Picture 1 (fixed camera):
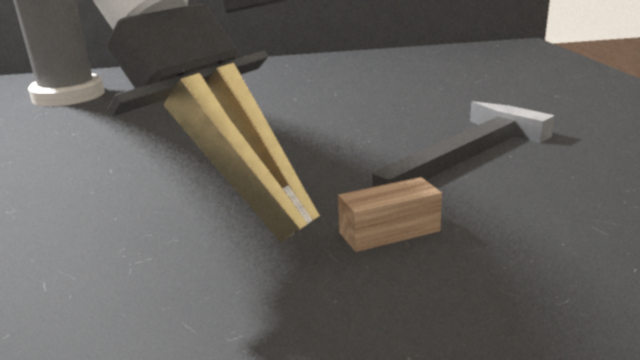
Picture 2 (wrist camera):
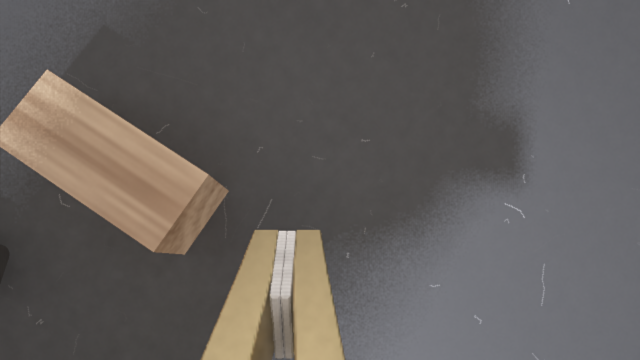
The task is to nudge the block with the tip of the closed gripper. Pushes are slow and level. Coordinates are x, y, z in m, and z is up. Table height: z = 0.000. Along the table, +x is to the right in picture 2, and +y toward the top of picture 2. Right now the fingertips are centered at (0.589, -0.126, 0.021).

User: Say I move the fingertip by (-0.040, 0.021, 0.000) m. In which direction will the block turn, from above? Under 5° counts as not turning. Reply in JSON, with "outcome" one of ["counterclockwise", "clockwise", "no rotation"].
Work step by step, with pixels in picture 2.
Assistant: The push goes from (288, 260) to (165, 193).
In picture 2, it goes mostly left.
The center of mass is at (120, 167). Projected to the push's height, it's at (111, 163).
The push's line passes through the center of mass.
Pushing left, through the center of mass, slides it with almost no turn.
Answer: {"outcome": "no rotation"}
